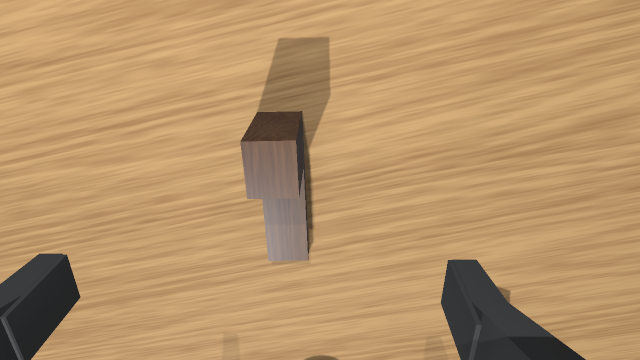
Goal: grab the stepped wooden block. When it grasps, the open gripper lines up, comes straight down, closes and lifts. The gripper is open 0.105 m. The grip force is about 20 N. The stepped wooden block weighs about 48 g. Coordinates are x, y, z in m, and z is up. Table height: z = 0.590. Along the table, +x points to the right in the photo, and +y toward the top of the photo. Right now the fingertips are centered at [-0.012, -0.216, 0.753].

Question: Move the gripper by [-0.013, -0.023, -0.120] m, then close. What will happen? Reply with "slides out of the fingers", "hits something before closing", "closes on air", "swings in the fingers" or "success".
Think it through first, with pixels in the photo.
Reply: Open fingertips: [180, 174] and [363, 176]
Their height above the table: 0.043 m
Way in: clear.
The fingers overlap it by 0.012 m from their tips.
Width at the pads: 0.029 m
Once gripped, the pads press on it head-on.
Weight: about 48 g
Center of mass: [279, 173], 0.008 m horizontally from the middle of where it's gripped
The pads can hold that.
Answer: success
